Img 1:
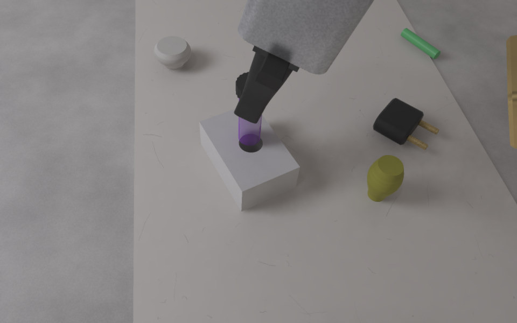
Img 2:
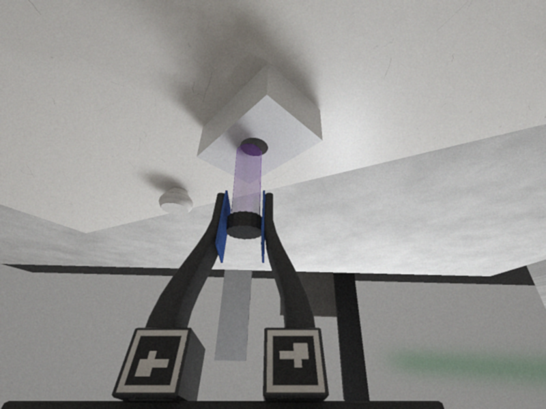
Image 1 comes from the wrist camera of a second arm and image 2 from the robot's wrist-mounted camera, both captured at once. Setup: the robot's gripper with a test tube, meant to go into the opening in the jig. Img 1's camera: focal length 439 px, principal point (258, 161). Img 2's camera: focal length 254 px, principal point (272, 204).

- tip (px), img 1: (249, 137)
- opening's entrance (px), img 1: (250, 143)
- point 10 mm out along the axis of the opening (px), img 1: (251, 133)
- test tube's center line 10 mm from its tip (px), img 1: (249, 128)
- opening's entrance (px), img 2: (254, 147)
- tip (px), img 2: (249, 151)
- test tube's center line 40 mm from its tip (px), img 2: (245, 214)
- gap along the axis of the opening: 1.2 mm
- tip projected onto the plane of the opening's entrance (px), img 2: (249, 149)
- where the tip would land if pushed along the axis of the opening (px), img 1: (249, 139)
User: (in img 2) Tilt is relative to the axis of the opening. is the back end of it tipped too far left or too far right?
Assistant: right
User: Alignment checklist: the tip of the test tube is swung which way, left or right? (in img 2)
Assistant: left
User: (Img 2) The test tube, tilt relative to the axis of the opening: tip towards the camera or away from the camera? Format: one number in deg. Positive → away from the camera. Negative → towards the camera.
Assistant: 0.2
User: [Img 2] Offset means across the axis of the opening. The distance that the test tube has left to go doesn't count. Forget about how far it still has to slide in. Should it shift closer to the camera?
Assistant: Yes
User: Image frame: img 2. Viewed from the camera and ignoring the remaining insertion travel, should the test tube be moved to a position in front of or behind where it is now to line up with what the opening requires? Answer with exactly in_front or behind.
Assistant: in_front
